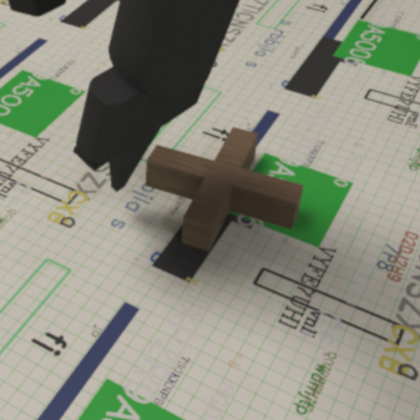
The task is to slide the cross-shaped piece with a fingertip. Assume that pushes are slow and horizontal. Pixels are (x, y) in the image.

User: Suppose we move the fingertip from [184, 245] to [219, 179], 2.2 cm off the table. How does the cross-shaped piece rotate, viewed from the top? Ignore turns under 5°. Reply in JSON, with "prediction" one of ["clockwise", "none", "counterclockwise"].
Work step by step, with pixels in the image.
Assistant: In the image, it goes mostly up.
The center of mass is at [221, 185]. Projected to the push's height, it's at [222, 176].
The push's line passes through the center of mass.
Pushing up, through the center of mass, slides it with almost no turn.
Answer: {"prediction": "none"}
